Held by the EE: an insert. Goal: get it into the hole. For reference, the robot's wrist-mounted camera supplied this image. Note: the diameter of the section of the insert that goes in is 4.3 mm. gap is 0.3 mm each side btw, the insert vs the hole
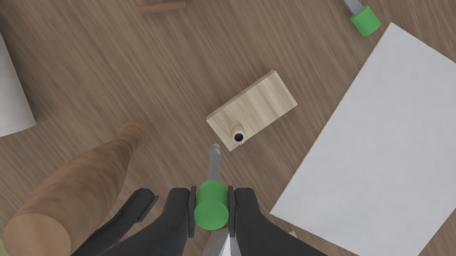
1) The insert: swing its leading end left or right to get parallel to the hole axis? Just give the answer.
Left

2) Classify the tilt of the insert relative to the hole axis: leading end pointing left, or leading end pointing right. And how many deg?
2° right

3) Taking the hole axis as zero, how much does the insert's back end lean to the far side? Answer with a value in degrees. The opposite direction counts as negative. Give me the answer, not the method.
1

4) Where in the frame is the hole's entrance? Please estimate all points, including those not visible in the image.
(238, 137)

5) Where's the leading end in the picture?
(216, 147)

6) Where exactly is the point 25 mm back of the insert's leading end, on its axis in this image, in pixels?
(214, 167)

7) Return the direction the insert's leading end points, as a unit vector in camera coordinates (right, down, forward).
[-0.01, -0.29, 0.96]

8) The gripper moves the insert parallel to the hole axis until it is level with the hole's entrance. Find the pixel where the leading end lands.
(215, 142)

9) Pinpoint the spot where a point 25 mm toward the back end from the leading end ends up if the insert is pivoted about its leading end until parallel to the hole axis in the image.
(216, 165)

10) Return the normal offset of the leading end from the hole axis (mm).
12.7

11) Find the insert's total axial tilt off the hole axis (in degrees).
2
